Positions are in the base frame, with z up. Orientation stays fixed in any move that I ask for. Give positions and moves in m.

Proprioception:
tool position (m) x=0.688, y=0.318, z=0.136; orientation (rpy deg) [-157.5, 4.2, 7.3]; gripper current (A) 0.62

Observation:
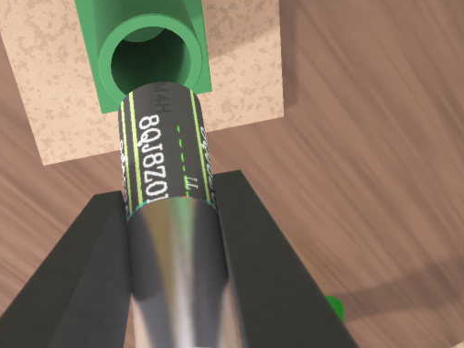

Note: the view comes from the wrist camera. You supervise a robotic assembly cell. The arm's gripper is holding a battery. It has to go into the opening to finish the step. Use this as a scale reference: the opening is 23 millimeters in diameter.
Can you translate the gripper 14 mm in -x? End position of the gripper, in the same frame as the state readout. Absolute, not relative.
x=0.674, y=0.318, z=0.136
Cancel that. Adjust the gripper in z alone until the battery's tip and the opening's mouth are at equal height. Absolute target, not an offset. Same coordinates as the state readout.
x=0.688, y=0.318, z=0.108
